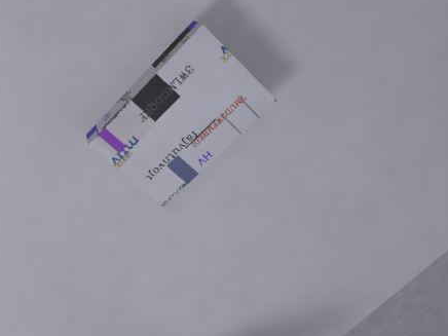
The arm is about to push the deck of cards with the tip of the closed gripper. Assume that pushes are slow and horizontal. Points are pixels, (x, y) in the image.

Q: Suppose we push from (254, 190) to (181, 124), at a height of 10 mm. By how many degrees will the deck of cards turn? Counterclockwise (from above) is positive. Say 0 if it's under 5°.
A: 0
